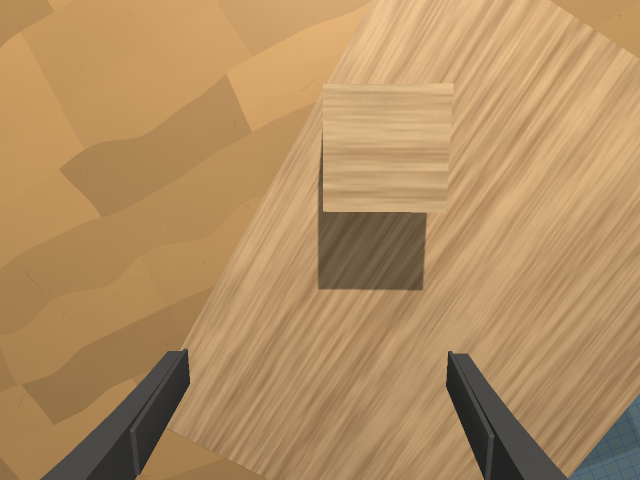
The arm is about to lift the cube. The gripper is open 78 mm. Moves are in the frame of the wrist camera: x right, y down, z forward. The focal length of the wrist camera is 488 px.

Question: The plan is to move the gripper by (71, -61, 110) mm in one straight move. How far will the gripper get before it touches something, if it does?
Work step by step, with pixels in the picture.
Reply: Path of the gripper's tip: (316, 367) to (453, 197)
Height above the table: 150 mm to 27 mm
After 110 mm, a finger hits the cube at (350, 211).
Answer: About 110 mm
